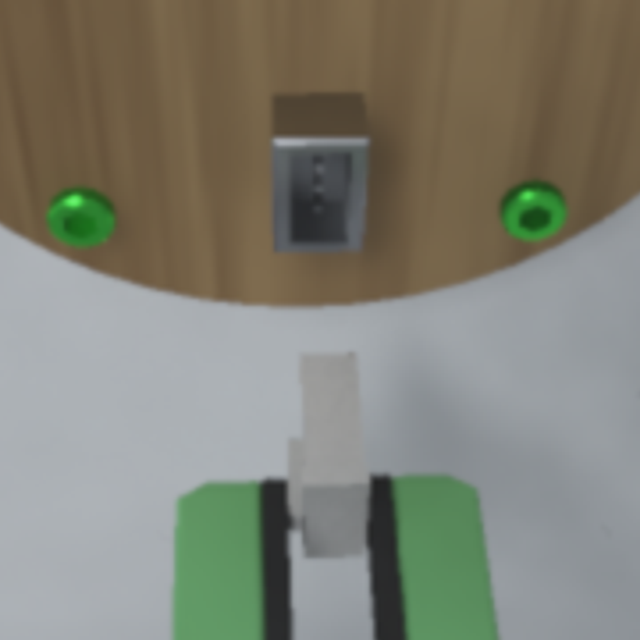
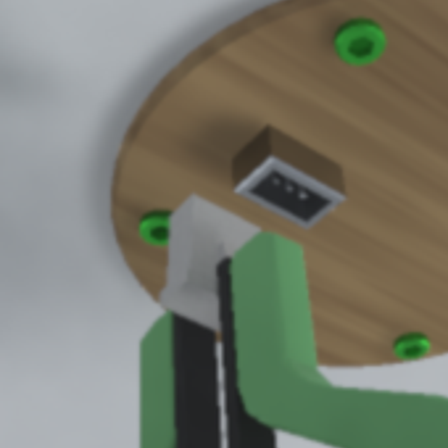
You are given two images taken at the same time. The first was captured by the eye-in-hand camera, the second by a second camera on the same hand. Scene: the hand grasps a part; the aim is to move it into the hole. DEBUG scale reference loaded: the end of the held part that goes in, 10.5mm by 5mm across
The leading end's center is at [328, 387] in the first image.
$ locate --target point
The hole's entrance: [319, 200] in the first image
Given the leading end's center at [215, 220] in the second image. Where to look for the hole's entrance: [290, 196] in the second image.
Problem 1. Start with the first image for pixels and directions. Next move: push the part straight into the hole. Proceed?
Not yet. Tilt the part's back end 2 deg toward the camera, pivoting on its leading end. Move the part 13.3 mm toward the camera. Then guide it straight in.
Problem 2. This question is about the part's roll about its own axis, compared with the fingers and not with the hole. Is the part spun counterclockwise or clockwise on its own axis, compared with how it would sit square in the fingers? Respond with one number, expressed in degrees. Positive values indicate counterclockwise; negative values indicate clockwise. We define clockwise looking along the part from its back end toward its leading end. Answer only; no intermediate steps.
0
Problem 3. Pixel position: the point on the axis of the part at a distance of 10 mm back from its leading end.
[332, 477]
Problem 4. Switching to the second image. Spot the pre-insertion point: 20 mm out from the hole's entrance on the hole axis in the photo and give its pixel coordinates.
[302, 311]
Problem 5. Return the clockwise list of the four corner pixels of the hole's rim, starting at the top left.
[247, 191], [273, 169], [332, 201], [306, 222]
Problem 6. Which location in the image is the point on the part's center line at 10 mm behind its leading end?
[215, 281]
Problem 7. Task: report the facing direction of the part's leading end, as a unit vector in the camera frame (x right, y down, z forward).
[0.04, -0.70, 0.71]
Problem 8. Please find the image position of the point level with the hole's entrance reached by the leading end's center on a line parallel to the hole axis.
[213, 159]
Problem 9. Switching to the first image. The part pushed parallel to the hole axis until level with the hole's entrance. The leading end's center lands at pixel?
[322, 300]
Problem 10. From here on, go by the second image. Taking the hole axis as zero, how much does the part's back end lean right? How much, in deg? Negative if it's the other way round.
-1
